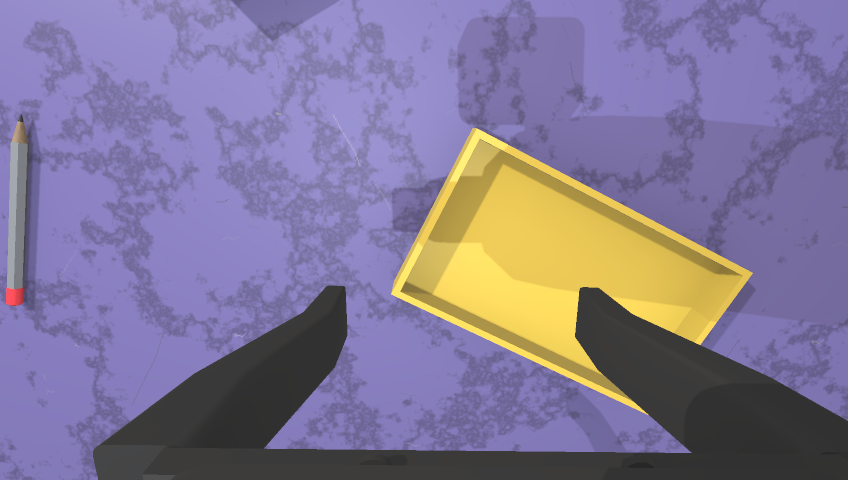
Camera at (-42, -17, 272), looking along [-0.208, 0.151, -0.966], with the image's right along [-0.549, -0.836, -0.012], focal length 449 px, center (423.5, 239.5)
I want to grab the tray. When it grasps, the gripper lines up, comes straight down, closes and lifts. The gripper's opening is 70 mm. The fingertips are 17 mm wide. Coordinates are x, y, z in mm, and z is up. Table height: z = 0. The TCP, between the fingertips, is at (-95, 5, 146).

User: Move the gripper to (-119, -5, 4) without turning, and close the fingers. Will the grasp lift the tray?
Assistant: No
